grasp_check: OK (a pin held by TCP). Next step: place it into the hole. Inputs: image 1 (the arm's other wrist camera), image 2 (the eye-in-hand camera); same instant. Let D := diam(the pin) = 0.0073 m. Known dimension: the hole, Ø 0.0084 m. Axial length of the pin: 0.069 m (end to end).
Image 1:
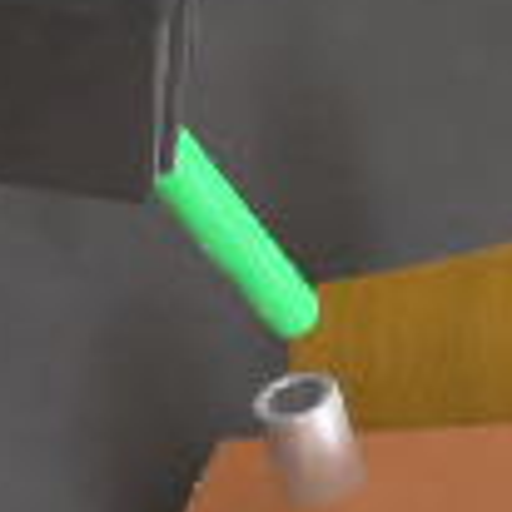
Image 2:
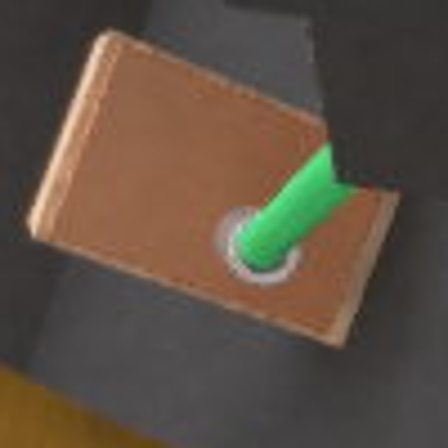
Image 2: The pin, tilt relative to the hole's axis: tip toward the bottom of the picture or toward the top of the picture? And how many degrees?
down, 26°
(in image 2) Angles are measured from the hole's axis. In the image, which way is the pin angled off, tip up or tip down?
Tip down
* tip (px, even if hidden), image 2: [259, 247]
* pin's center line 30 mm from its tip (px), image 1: [197, 195]
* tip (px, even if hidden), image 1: [294, 314]
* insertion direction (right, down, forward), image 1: [0.35, 0.83, 0.42]
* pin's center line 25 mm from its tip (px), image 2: [325, 183]
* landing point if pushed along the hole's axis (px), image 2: [243, 238]
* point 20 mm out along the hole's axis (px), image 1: [251, 275]
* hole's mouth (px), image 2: [266, 249]
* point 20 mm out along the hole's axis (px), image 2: [293, 263]
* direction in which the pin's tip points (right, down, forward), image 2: [-0.46, 0.30, 0.83]
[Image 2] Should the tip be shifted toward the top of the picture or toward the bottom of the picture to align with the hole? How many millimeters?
down, 2 mm
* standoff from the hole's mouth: 13 mm
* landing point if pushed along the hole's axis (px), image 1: [321, 395]
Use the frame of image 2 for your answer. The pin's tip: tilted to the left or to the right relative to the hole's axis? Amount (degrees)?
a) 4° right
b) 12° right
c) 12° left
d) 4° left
c
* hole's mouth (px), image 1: [293, 395]
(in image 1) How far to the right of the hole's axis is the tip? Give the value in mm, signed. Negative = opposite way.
+4
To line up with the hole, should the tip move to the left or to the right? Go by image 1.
left
